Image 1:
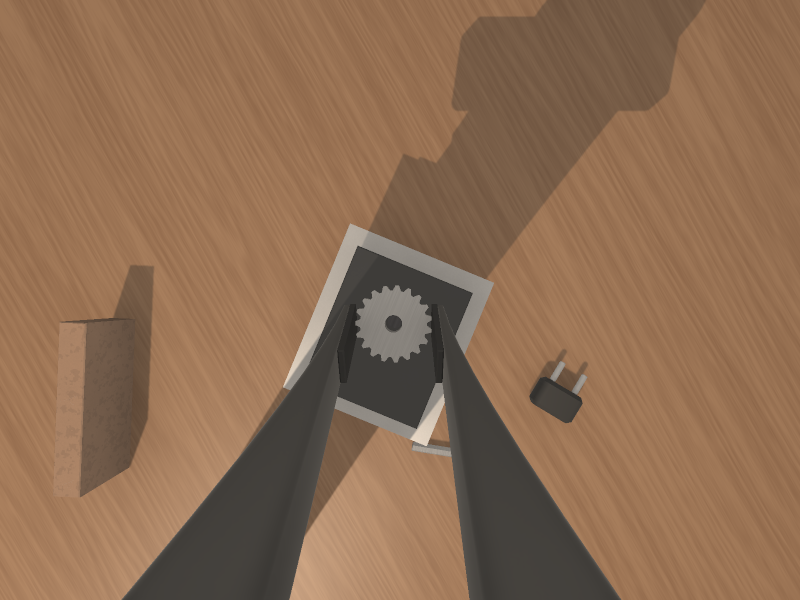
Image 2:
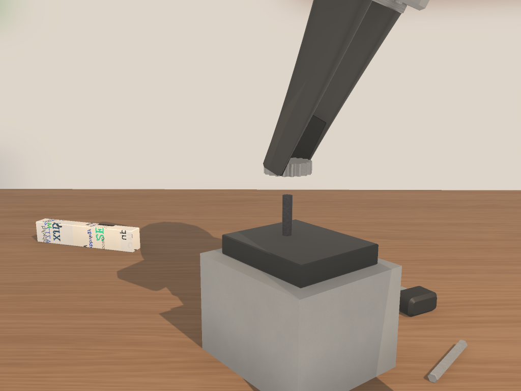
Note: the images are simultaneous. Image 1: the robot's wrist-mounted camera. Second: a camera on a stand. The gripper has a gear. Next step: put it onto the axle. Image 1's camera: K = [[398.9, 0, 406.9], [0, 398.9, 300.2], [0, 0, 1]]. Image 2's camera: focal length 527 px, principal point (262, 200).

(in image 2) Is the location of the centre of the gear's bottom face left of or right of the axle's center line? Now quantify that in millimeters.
0.0 mm

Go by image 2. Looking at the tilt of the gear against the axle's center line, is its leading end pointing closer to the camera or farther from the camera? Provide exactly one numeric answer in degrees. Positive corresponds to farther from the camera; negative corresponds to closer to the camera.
0

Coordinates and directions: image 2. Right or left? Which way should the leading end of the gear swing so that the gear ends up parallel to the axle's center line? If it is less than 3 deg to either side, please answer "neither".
neither
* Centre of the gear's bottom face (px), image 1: (394, 322)
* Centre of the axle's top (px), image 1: (395, 320)
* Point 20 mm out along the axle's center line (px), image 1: (393, 323)
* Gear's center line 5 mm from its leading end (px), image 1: (393, 323)
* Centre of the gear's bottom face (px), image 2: (287, 172)
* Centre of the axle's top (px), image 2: (287, 195)
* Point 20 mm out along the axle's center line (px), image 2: (287, 166)
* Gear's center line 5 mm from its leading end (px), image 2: (287, 165)
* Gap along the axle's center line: 15.5 mm
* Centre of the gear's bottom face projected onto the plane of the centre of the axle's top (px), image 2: (287, 195)
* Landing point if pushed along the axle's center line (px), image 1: (395, 320)
